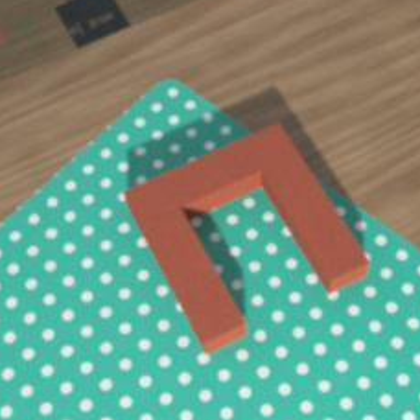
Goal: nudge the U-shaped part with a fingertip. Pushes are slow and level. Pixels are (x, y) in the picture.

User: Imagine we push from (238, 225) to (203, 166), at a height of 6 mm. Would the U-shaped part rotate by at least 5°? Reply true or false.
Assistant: false

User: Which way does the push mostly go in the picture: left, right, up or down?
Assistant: up
